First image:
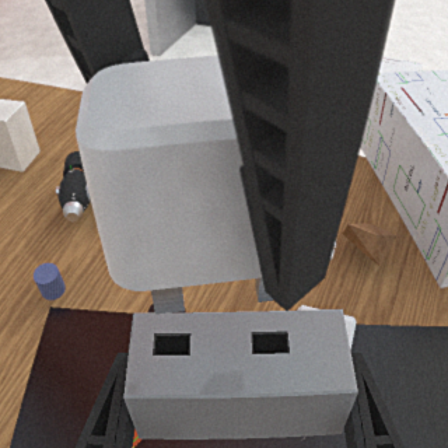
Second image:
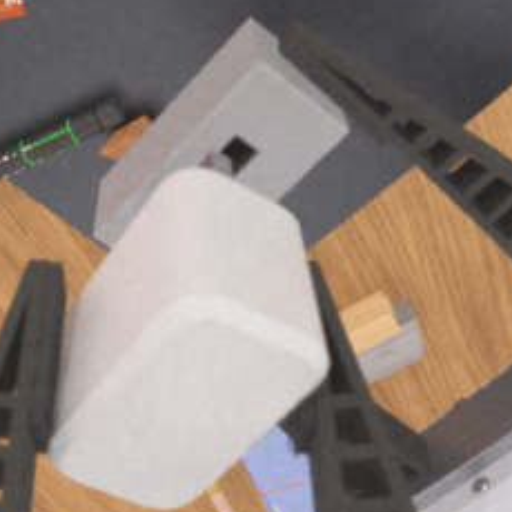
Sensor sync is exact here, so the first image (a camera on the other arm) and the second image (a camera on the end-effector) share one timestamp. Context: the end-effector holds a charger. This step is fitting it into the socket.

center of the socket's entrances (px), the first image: [221, 343]
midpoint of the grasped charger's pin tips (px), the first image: [220, 300]
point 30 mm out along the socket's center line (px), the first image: [217, 249]
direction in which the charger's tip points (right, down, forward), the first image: [0.00, 0.69, 0.72]
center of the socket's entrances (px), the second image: [195, 196]
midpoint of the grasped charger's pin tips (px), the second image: [177, 209]
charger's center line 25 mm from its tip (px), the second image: [178, 299]
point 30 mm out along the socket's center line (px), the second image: [199, 296]
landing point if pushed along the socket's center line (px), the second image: [177, 182]
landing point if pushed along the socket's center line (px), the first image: [221, 326]
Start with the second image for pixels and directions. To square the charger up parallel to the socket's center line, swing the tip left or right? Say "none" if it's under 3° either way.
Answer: none
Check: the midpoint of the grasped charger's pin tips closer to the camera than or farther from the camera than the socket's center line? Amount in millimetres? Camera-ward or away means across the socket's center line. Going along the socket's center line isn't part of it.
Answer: 3.3 mm closer
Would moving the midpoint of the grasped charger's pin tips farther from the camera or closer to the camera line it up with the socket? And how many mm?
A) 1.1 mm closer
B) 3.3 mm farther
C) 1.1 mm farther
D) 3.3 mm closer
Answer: B
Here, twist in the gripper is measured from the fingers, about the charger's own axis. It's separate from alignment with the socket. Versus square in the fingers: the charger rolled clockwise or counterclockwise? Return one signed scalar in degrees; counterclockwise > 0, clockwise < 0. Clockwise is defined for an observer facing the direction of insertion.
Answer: -32
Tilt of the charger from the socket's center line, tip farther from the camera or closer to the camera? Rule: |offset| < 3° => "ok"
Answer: ok
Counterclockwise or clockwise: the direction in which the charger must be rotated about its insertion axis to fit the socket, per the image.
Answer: clockwise
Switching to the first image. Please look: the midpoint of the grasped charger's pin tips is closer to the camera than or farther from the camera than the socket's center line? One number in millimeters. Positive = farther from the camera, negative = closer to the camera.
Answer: 4.8
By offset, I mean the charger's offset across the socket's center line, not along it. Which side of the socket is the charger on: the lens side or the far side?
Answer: the far side
